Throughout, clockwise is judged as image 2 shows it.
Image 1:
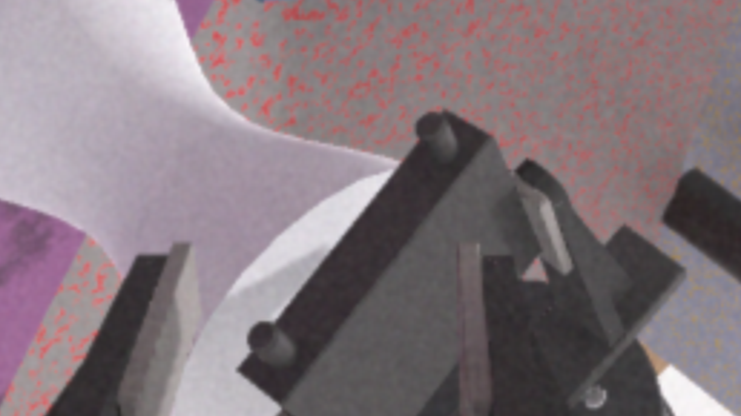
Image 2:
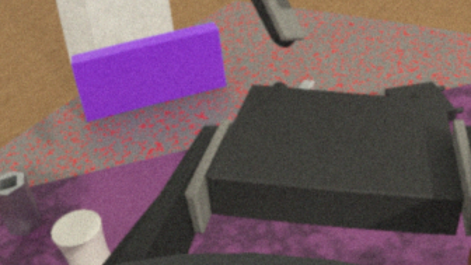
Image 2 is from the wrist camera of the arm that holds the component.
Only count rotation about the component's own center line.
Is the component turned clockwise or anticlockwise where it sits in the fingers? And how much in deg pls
6° clockwise
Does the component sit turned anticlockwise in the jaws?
no
